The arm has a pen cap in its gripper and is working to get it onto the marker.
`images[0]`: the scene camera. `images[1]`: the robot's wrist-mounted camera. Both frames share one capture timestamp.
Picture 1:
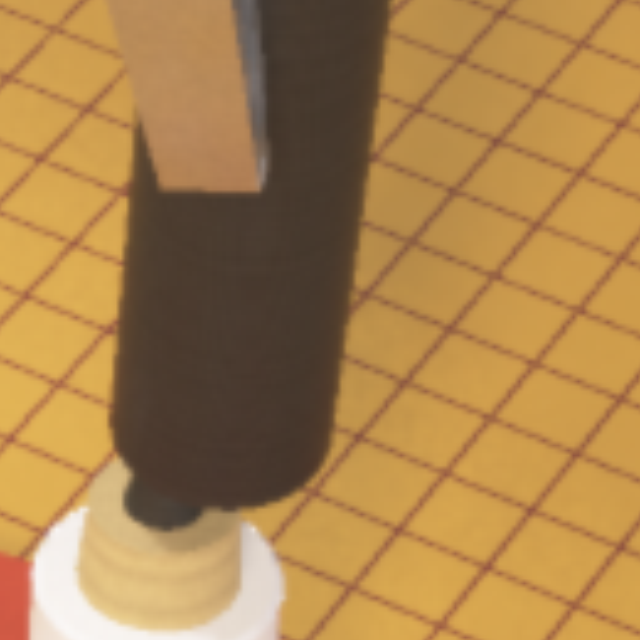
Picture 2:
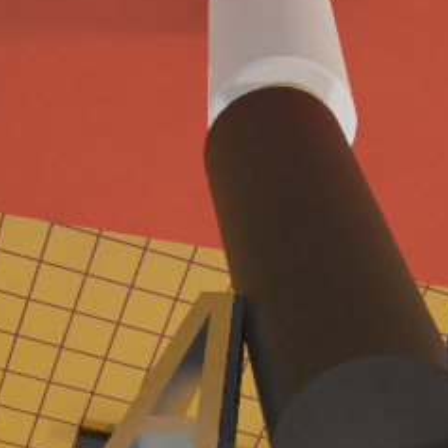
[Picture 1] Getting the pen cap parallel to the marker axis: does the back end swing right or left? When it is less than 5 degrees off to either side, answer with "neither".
neither
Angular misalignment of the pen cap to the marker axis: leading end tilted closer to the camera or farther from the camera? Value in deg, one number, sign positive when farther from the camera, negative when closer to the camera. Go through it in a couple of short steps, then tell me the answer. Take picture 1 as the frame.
Leading end at (220, 427)
30 mm back along its center line: (252, 150)
If it were straight, that would be at (248, 119)
The difference has a component of 28.4 px closer to the camera
At about 8.89 px/mm, that's 28.4 / 8.89 = 3.2 mm
Its back end leans asin(3.2 / 30) = 6° that way, so its leading end points farther from the camera
Answer: 6
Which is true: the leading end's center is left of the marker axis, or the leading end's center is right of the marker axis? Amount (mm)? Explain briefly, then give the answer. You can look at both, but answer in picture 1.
Leading end at (220, 427), marker at (168, 452)
Gap along the axis ≈ 1.7 mm
Pushed straight on, it lands at (219, 444)
Its miss has a component of 50.5 px right
Scale that way ≈ 13.11 px/mm
Offset = 50.5 / 13.11 = 3.9 mm
Answer: right, 3.9 mm
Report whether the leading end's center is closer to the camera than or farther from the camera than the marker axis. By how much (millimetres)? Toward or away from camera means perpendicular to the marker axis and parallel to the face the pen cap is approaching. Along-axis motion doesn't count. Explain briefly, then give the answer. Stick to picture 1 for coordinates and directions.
Picture 1: leading end at (220, 427), marker at (168, 452)
Picture 2: leading end at (273, 151), marker at (287, 171)
Let g be the gap along the axis, d the offset away from picture 1's camera, and s the offset to the right in picture 1
s ≈ 3.9 mm
In picture 1 it looks 2.1 mm out along the axis: 0.74 g + 0.68 d = 2.1
In picture 2 it looks -1.4 mm across the axis (right is positive): -1.0 d = -1.4
Solving: g = 1.6 mm, d = 1.4 mm
Answer: farther, 1.4 mm
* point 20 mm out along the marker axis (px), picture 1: (183, 251)
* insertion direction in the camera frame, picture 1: [-0.03, 0.67, 0.74]
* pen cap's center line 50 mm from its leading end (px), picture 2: (357, 390)
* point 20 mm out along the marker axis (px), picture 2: (296, 255)
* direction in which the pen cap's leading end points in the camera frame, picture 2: [-0.13, -0.49, 0.86]
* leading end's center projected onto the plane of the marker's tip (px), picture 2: (273, 145)
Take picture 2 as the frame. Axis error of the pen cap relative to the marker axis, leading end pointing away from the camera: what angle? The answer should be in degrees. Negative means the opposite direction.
1
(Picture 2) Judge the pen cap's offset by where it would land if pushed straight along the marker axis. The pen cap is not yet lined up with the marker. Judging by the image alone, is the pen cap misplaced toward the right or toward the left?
Toward the left
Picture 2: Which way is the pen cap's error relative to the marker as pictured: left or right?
Left
